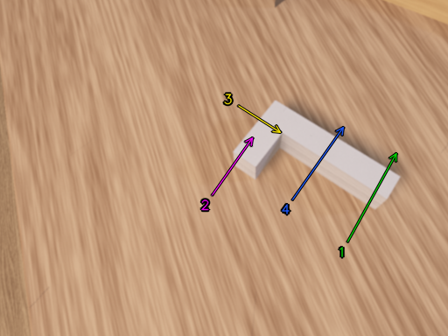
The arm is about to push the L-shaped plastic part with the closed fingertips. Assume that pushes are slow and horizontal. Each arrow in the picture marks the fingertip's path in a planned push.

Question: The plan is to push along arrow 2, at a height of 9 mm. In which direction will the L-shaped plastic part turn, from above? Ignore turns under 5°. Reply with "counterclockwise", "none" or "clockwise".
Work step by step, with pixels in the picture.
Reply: The push goes from [212, 195] to [252, 138].
In the picture, it goes mostly up.
The center of mass is at [308, 152].
The push's line passes left of the center of mass.
Pushing up, left of the center of mass, turns it clockwise.
Answer: clockwise
